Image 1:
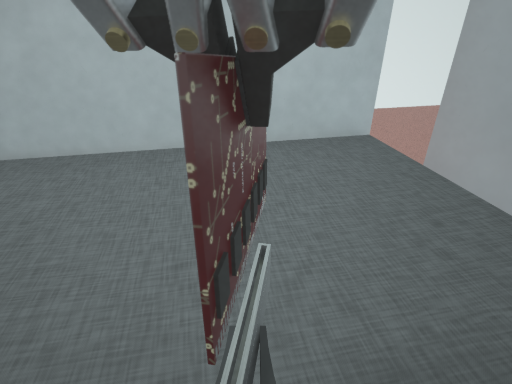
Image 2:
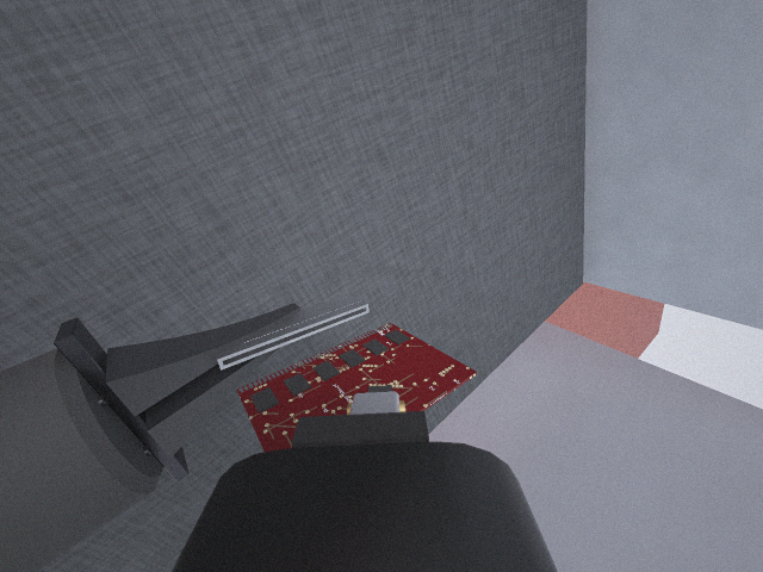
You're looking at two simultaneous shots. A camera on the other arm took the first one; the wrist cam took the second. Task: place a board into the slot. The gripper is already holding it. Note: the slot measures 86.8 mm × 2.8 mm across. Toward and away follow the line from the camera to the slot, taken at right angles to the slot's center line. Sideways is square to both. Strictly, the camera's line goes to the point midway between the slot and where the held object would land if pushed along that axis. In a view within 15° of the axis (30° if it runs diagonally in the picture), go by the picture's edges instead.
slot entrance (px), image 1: (249, 309)
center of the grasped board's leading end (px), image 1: (247, 251)
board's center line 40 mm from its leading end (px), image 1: (245, 136)
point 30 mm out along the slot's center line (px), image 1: (247, 242)
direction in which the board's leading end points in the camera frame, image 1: [0.01, 0.91, 0.41]
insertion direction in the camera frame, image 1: [0.01, 0.91, 0.41]
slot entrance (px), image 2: (304, 332)
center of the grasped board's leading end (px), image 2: (325, 352)
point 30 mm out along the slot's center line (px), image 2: (328, 355)
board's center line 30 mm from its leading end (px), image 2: (356, 381)
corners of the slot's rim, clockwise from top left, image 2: (224, 360), (365, 307), (365, 311), (225, 365)
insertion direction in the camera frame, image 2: [-0.60, -0.27, 0.76]
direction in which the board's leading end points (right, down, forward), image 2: [-0.60, -0.26, 0.76]
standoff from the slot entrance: 26 mm
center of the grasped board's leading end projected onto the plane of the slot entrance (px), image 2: (304, 332)
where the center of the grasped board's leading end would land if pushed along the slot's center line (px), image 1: (249, 308)

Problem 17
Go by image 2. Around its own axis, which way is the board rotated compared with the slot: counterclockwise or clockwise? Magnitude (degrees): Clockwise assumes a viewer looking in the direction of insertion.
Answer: 0°

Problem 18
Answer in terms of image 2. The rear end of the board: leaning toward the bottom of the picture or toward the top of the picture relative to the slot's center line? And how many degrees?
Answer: 0°
